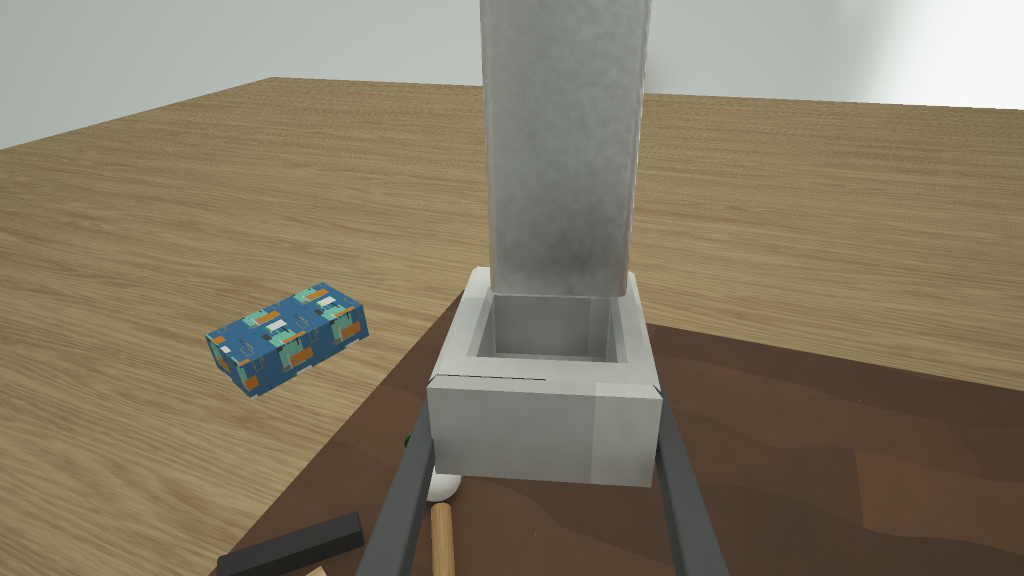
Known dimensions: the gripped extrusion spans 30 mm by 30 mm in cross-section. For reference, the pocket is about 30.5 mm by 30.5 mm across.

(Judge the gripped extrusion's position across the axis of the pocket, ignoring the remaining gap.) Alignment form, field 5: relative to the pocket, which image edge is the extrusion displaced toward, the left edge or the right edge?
Right edge
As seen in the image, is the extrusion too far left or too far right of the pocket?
Too far right
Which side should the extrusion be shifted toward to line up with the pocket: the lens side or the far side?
the lens side
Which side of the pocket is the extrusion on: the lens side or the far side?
the far side
